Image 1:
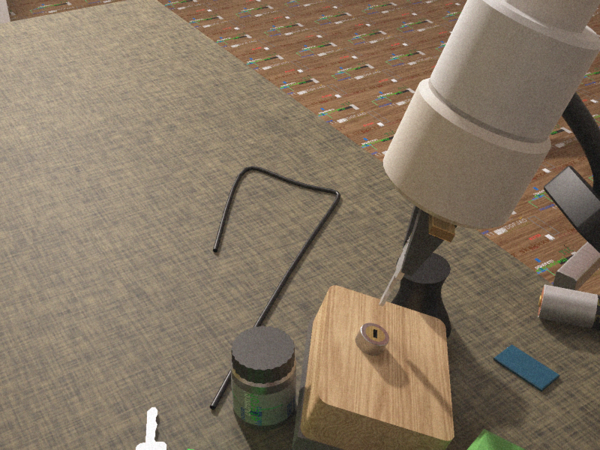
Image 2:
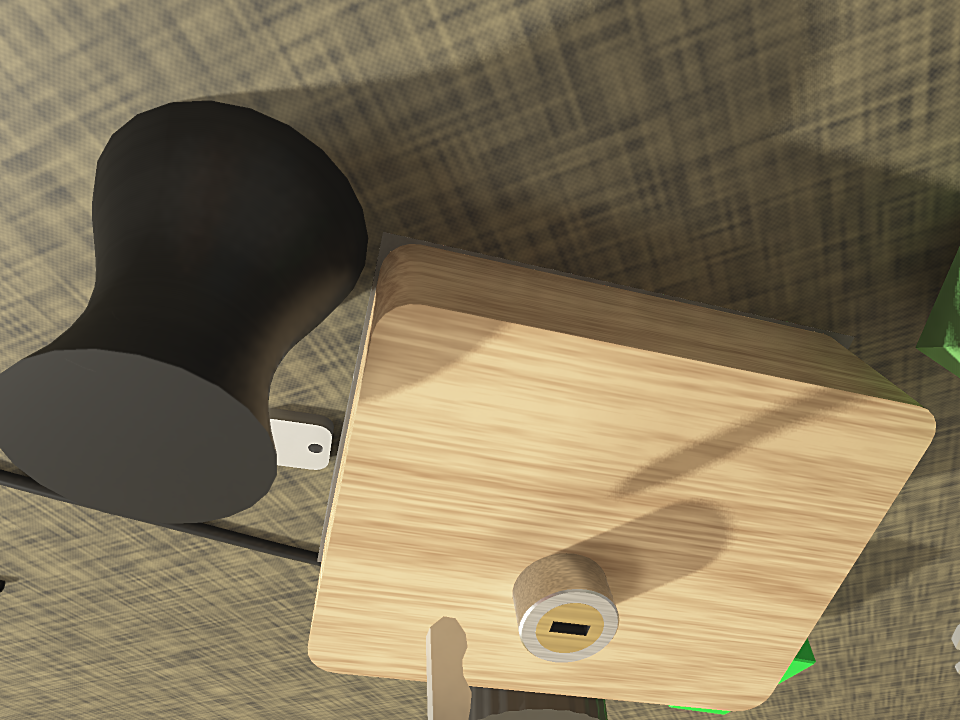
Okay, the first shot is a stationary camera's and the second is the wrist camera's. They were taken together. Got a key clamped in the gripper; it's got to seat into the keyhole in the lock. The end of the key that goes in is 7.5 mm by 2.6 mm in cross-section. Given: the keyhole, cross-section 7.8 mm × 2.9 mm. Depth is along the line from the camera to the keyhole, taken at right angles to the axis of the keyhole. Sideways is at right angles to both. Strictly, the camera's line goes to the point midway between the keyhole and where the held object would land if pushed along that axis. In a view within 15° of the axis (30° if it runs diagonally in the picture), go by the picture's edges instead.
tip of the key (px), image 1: (380, 305)
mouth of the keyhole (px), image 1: (375, 333)
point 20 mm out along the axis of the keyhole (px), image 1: (387, 312)
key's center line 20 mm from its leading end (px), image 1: (392, 283)
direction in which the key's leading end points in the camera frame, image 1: [-0.32, 0.76, 0.57]
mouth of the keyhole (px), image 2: (569, 628)
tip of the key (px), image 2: (447, 622)
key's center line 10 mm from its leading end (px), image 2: (450, 669)
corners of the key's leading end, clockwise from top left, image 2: (443, 616), (455, 618), (451, 628), (439, 626)
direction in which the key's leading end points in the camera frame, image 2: [-0.09, -0.45, 0.89]
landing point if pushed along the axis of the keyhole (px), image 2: (446, 606)
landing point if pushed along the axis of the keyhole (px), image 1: (378, 309)
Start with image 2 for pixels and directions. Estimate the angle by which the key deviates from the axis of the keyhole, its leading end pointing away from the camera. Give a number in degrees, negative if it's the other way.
0
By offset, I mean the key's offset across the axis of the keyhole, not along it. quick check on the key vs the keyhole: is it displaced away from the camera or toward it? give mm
toward the camera, 11.5 mm
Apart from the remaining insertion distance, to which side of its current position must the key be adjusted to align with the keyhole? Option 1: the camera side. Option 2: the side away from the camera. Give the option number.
2
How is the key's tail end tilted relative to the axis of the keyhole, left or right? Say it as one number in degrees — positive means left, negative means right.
0
